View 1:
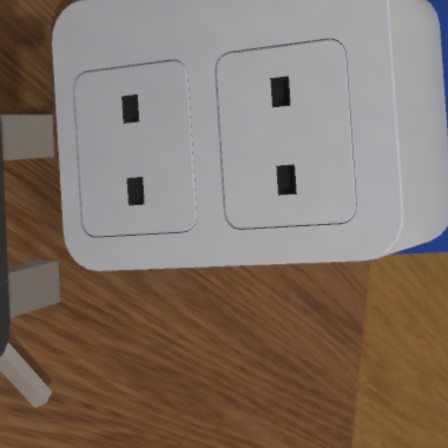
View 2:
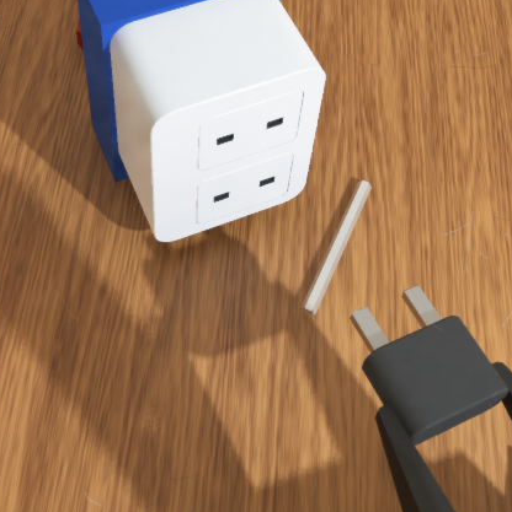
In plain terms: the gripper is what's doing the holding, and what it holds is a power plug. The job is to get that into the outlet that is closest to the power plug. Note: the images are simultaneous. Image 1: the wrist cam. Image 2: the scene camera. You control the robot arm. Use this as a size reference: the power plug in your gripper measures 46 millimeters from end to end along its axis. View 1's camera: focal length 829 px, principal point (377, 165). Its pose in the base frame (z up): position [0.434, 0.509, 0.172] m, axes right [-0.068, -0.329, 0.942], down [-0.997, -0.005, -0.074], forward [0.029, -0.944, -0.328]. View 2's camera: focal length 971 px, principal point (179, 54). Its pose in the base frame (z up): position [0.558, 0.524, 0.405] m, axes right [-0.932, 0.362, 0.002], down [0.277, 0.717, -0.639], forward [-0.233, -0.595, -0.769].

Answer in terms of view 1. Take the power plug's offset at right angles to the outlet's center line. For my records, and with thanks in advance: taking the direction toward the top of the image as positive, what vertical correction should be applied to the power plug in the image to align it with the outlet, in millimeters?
+13.9 mm
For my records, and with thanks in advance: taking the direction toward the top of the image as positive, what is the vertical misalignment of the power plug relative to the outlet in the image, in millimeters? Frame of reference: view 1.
-13.9 mm
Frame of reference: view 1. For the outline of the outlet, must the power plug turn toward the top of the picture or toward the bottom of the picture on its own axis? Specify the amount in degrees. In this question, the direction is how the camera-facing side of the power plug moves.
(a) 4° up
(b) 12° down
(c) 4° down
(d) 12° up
a
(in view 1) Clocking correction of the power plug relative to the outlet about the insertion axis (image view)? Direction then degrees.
CCW 4 deg
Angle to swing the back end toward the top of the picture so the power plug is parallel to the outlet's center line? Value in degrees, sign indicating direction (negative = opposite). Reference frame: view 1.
+3
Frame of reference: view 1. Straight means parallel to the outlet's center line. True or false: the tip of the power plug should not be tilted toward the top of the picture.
True
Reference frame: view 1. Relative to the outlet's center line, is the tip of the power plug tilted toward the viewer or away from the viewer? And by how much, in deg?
0°
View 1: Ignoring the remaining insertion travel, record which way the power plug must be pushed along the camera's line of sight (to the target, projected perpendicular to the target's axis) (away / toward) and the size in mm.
Away, 1.4 mm
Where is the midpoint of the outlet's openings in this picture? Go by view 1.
(283, 135)
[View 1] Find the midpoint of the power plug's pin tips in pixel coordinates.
(47, 208)
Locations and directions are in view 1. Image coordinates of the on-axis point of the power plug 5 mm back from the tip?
(23, 212)
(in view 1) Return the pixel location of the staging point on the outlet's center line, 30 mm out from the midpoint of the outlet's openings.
(222, 131)
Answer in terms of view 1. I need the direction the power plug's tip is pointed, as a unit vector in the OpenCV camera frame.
[0.32, -0.06, 0.95]
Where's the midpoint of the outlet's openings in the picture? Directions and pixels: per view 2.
(250, 131)
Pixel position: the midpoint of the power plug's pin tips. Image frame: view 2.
(383, 300)
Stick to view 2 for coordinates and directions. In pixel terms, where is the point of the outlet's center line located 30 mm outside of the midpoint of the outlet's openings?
(281, 190)
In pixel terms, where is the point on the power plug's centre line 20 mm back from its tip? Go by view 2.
(415, 349)
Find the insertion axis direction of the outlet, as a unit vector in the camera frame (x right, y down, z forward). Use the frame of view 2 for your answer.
[-0.37, -0.72, 0.59]
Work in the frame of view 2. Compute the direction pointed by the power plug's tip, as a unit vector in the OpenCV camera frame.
[-0.42, -0.70, 0.58]
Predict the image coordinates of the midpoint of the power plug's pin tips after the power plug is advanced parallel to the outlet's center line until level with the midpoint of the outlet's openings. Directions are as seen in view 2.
(281, 120)
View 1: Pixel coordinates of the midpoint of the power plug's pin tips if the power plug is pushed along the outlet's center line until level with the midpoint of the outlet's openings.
(288, 191)
